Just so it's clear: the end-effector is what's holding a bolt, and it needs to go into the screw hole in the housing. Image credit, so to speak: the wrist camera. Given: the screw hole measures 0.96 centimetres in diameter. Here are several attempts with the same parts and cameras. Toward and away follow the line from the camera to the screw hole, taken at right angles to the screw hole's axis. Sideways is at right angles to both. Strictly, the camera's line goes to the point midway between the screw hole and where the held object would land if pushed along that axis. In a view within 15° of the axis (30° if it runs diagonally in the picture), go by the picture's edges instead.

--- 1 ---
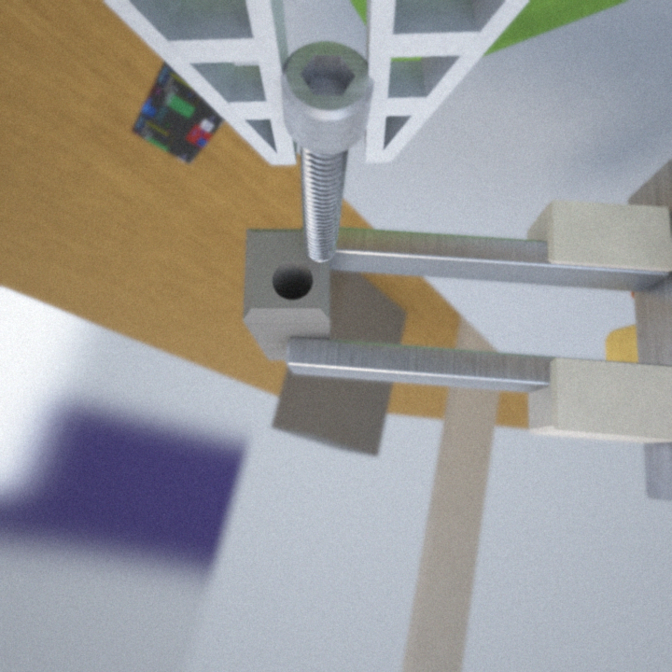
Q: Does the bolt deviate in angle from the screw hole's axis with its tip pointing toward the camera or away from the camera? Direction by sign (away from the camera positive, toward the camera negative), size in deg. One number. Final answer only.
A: 1
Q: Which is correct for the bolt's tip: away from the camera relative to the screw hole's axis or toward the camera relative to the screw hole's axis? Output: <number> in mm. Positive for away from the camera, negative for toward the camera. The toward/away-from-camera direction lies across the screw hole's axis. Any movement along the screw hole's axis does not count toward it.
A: 7.4
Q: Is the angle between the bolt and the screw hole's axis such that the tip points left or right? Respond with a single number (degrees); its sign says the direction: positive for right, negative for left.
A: -3
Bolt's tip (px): (320, 247)
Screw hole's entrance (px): (292, 280)
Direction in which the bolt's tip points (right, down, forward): [-0.06, 0.23, 0.97]

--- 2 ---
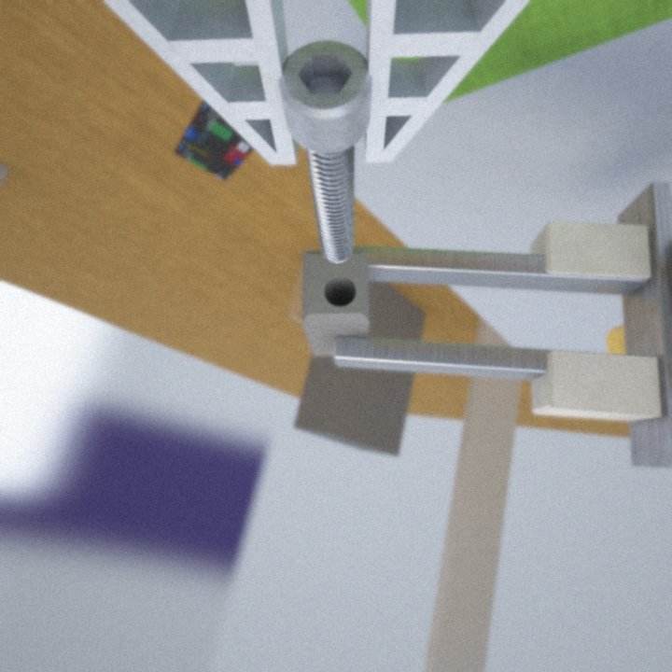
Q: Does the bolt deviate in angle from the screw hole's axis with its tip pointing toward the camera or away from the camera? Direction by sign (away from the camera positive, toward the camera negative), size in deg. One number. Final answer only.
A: 0
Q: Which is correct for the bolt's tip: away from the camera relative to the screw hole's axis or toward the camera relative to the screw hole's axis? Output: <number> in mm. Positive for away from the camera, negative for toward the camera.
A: 0.0
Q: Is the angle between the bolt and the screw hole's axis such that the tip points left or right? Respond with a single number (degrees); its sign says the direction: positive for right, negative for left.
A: 0
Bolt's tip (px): (337, 248)
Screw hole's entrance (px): (340, 291)
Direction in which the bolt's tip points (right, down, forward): [0.02, 0.24, 0.97]

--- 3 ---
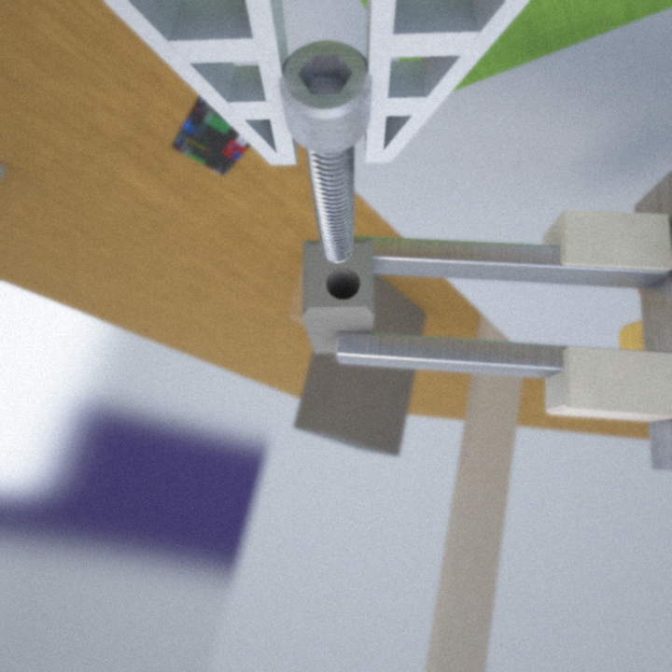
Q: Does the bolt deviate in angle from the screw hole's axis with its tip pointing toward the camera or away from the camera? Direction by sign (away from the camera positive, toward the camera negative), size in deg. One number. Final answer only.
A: 0
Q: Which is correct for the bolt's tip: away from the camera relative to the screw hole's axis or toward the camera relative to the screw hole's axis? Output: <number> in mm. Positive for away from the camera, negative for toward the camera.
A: 0.9
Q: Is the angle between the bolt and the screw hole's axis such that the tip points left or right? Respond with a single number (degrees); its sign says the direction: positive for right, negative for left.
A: 0
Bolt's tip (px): (337, 248)
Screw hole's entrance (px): (343, 283)
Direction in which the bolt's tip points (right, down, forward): [0.02, 0.24, 0.97]

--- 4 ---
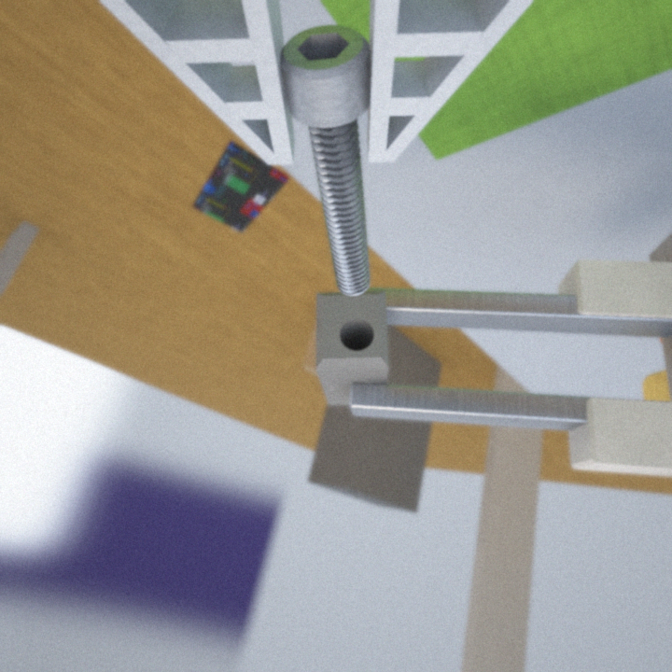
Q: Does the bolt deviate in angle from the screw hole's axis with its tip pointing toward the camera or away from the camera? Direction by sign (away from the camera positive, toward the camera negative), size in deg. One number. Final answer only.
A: -10
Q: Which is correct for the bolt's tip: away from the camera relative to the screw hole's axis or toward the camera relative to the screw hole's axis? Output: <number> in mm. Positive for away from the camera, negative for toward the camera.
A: 2.7
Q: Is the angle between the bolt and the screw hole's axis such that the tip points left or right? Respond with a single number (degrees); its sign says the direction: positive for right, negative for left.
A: 2
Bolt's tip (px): (353, 283)
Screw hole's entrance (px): (356, 334)
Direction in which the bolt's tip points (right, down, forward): [0.10, 0.50, 0.86]

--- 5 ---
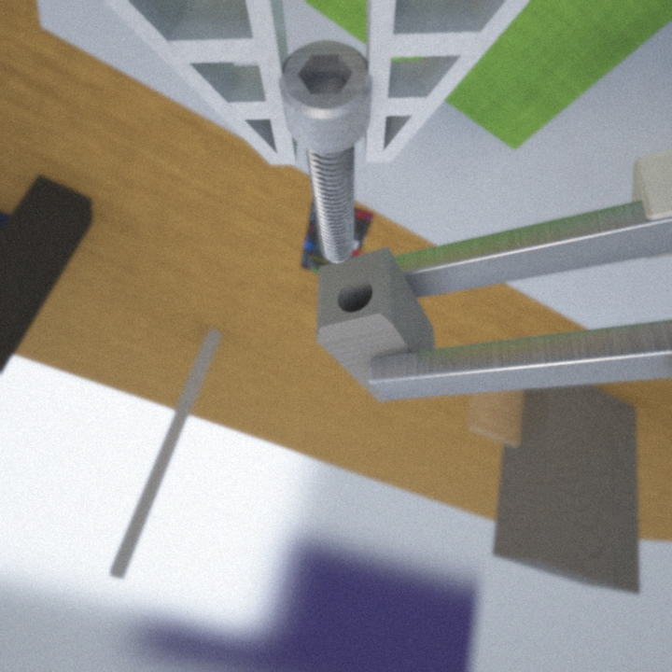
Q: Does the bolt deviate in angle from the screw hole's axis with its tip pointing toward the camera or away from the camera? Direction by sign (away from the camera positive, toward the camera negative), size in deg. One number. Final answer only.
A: 25
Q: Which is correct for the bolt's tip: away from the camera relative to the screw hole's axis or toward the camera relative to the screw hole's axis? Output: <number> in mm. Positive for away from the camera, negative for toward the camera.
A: 5.7
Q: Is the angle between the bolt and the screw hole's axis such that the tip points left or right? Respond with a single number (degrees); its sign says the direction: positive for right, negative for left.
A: -13
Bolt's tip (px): (337, 248)
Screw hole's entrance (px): (354, 295)
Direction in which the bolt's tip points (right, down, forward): [0.02, 0.24, 0.97]

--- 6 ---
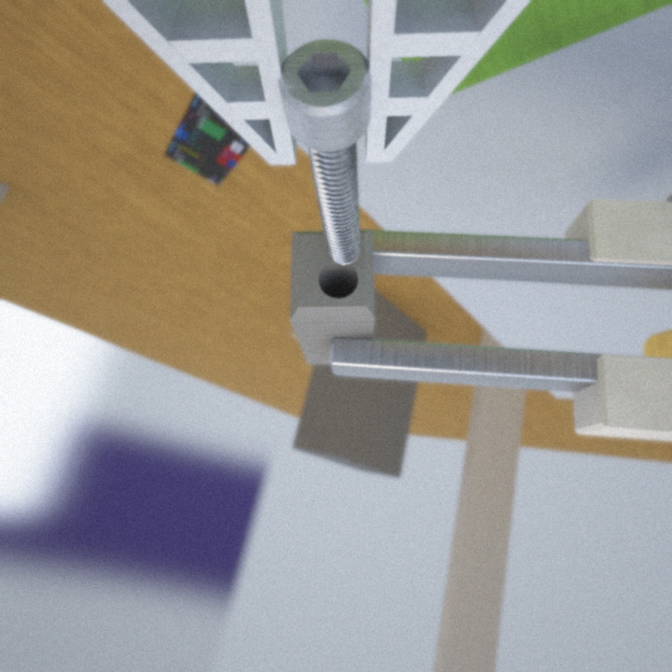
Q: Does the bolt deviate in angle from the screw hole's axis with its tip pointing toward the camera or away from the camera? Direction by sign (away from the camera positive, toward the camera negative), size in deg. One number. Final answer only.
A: 1
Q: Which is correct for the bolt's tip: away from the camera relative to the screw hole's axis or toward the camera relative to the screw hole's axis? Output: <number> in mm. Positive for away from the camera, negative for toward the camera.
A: 6.3
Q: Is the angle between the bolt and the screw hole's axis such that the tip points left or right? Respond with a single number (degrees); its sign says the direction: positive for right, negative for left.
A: 2
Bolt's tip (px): (343, 250)
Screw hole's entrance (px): (338, 279)
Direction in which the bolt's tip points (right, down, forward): [0.06, 0.25, 0.97]

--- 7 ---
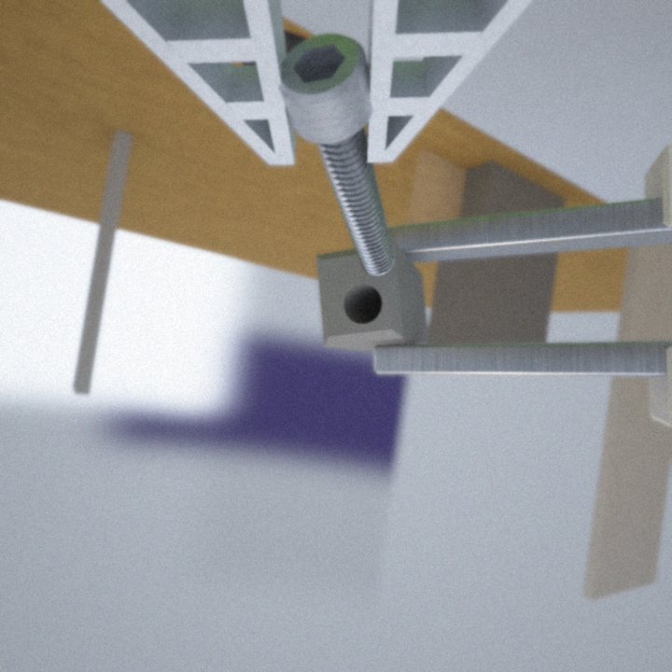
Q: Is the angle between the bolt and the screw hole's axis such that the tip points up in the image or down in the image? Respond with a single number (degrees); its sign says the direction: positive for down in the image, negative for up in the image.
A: 18
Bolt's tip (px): (377, 261)
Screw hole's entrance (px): (362, 304)
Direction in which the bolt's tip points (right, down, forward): [0.22, 0.34, 0.91]

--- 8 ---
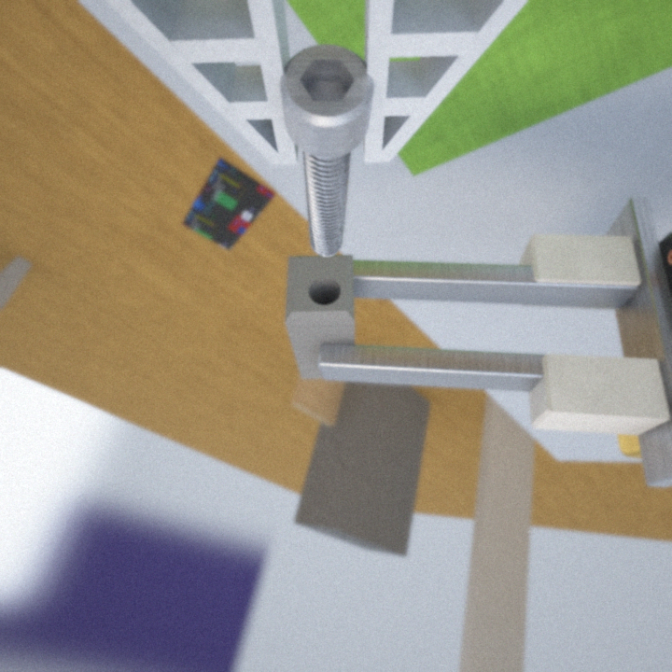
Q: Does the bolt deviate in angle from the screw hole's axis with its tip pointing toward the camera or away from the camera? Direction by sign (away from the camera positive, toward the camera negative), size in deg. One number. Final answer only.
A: 15
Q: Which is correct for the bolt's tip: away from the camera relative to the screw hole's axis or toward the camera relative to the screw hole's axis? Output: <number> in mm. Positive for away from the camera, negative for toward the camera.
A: -3.6
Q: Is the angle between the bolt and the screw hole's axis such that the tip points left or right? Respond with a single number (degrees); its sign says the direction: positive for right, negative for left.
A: -2
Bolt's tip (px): (326, 241)
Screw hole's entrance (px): (324, 291)
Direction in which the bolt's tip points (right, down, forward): [-0.03, 0.19, 0.98]
